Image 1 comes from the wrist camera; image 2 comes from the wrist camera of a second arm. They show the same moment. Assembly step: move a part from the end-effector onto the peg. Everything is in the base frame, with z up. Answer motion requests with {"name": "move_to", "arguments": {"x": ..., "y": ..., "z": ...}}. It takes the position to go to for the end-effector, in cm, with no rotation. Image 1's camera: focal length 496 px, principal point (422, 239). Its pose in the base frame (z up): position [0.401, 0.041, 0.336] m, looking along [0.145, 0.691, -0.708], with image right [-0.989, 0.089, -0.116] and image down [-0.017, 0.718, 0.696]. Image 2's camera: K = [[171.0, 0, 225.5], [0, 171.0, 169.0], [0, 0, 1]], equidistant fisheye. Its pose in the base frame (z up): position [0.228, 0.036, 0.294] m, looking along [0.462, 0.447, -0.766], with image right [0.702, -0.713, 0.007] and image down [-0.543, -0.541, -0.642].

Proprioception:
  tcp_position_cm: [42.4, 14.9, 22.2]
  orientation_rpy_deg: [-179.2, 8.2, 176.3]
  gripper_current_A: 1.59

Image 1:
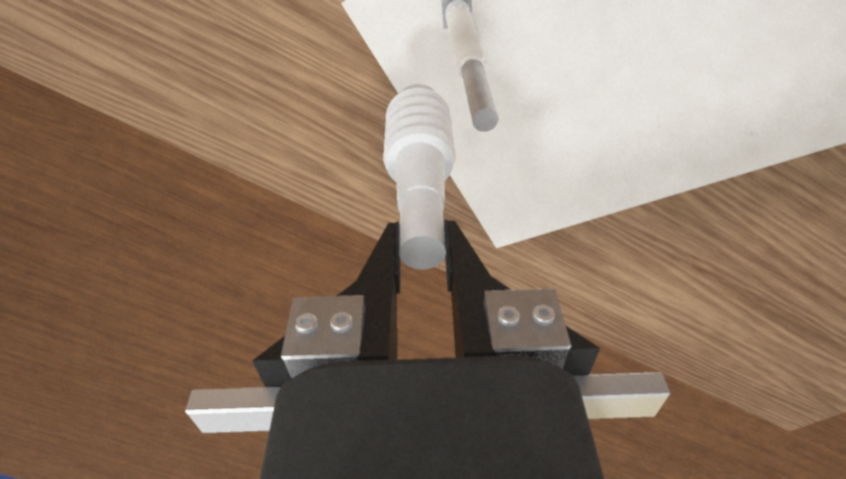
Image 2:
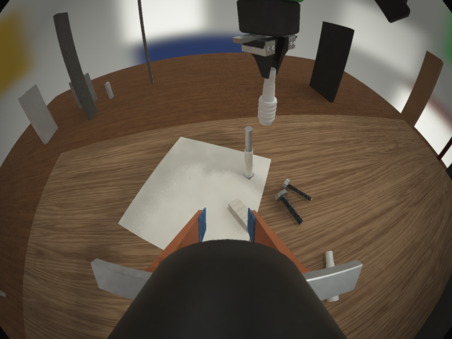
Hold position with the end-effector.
{"name": "move_to", "arguments": {"x": 42.4, "y": 14.9, "z": 22.2}}
